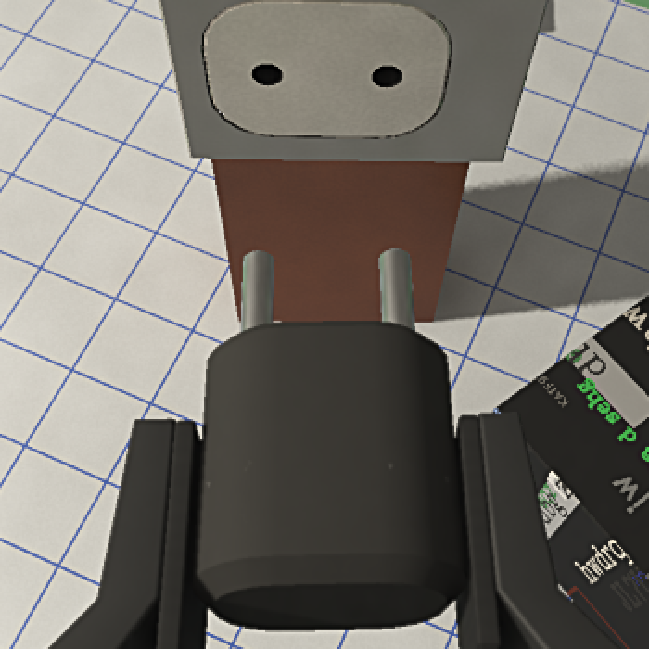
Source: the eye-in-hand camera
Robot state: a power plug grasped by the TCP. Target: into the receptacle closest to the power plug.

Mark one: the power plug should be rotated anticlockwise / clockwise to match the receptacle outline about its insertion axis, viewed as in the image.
clockwise
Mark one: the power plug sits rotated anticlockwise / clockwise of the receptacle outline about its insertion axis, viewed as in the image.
anticlockwise
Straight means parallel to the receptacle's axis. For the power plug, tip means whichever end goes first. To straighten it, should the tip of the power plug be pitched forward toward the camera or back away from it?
The tip should be pitched forward toward the camera.
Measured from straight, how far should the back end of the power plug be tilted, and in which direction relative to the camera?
7°, away from the camera
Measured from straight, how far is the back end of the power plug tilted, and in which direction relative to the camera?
7°, toward the camera
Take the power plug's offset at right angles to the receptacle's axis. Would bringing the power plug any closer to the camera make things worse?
Yes
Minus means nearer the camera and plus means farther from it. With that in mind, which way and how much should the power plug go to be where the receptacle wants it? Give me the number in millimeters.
+3.9 mm
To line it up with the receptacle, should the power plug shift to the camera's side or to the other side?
the other side
